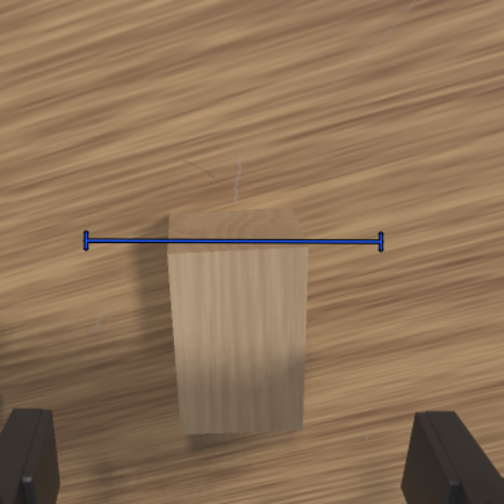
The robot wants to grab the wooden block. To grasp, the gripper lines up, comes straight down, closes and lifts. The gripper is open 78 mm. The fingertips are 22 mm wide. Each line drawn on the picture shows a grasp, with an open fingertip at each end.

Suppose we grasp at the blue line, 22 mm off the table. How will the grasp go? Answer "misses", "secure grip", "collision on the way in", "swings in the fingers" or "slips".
secure grip
